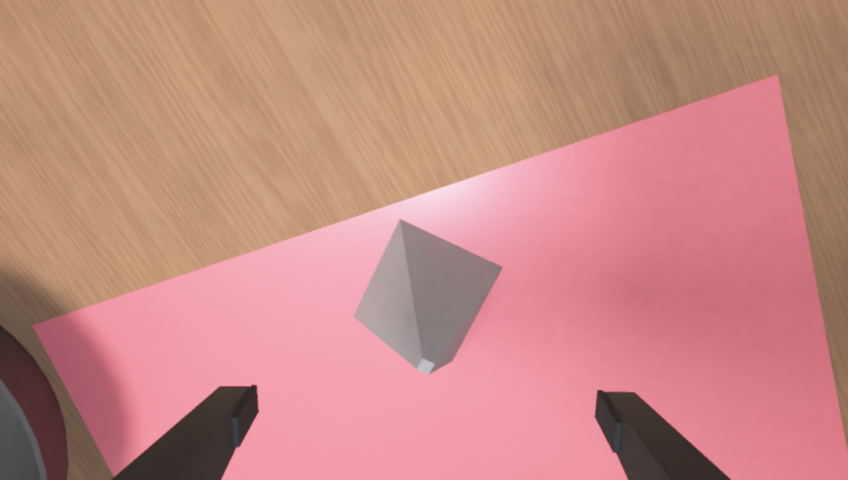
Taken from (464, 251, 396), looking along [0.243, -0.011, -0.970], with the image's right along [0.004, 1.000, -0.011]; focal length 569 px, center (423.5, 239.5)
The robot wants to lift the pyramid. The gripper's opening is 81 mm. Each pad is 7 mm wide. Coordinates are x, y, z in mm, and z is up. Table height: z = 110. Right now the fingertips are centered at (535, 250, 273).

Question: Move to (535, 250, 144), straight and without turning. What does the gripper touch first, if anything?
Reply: Nothing

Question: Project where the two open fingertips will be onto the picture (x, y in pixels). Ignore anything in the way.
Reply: (340, 254) and (516, 256)
